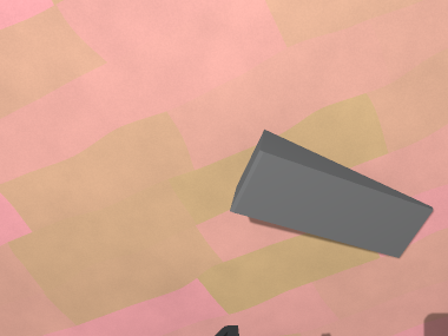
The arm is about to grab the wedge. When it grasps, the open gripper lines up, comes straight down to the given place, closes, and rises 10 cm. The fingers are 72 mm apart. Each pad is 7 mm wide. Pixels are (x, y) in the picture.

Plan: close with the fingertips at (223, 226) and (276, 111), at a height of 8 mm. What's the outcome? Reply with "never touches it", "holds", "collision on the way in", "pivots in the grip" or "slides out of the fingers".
holds
